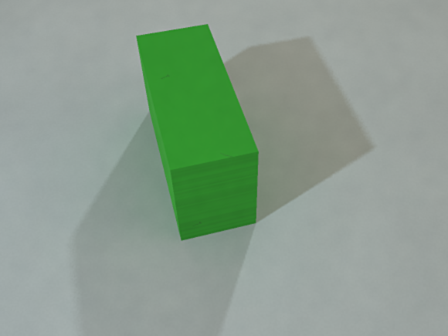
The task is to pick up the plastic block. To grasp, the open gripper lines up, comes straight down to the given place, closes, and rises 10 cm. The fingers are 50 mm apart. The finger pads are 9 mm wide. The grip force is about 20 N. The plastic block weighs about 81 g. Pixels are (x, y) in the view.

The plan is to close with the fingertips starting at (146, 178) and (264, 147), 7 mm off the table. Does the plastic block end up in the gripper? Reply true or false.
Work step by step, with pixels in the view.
Way in: clear.
The fingers overlap it by 35 mm from their tips.
Width at the pads: 29 mm
Once gripped, the pads press on it head-on.
Weight: about 81 g
Center of mass: (195, 127), 8 mm horizontally from the middle of where it's gripped
The pads can hold that.
Answer: true
